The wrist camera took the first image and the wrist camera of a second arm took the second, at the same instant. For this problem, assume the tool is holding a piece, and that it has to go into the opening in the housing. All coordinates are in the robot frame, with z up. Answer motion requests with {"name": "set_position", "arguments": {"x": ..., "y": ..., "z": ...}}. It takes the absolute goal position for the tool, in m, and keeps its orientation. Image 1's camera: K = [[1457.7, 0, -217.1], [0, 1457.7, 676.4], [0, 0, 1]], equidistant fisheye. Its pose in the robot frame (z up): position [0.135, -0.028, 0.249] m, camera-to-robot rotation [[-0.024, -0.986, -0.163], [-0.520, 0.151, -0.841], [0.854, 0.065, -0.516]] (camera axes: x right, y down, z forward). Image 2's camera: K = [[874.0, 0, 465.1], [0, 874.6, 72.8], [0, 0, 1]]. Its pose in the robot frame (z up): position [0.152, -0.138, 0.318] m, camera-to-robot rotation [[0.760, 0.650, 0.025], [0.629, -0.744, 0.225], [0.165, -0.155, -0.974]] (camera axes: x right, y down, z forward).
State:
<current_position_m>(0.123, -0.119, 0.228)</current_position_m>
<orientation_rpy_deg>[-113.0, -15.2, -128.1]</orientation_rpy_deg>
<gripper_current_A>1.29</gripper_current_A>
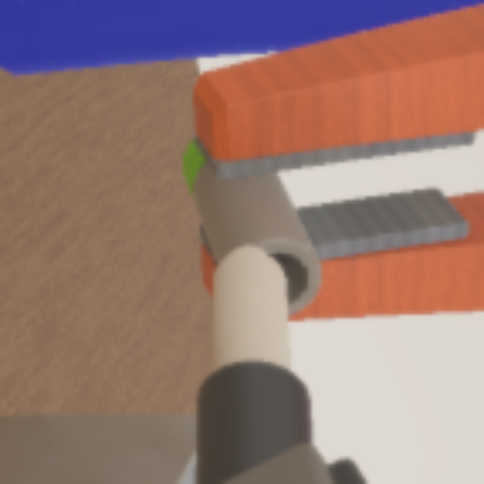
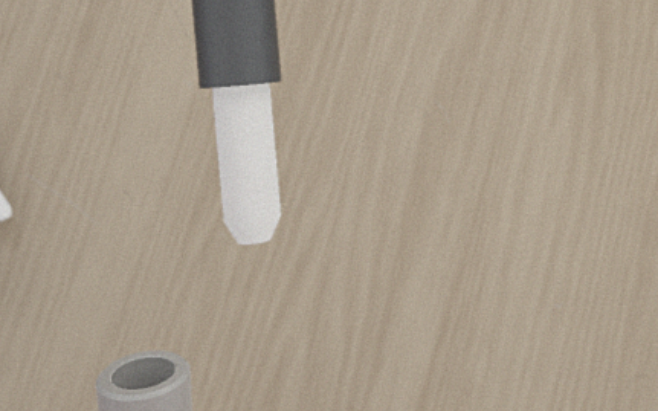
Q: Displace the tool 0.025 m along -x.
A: {"name": "set_position", "arguments": {"x": 0.098, "y": -0.119, "z": 0.228}}
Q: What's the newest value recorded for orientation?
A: [-113.0, -15.2, -128.1]
